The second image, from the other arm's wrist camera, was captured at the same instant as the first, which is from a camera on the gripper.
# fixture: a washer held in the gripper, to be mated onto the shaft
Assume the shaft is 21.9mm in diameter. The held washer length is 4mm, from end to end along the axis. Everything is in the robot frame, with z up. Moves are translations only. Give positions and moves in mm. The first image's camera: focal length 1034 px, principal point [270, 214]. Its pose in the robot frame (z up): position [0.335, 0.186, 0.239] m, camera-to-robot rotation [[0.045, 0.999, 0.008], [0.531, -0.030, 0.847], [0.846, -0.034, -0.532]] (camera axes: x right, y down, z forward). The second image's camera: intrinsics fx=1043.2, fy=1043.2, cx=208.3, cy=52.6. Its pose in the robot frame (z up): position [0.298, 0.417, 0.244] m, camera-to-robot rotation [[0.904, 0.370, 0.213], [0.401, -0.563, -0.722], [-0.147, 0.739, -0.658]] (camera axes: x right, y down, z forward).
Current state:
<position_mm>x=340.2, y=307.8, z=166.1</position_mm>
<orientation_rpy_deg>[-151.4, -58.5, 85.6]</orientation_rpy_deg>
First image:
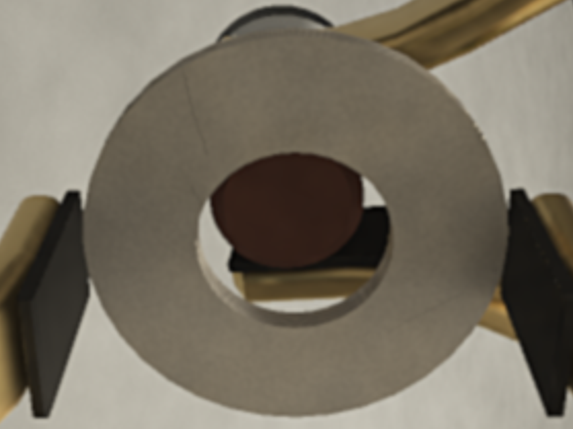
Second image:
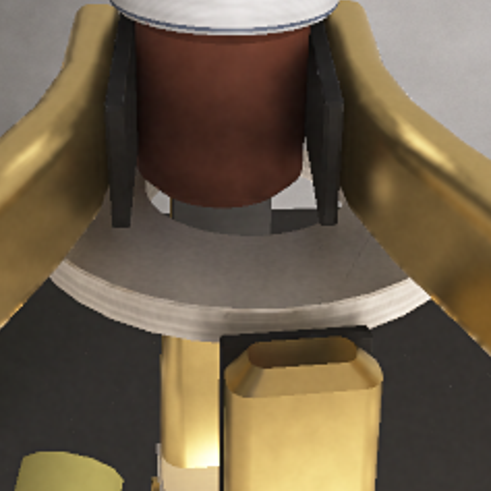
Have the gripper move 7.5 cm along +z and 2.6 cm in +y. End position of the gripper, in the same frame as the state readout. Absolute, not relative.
x=340.2, y=333.8, z=241.1
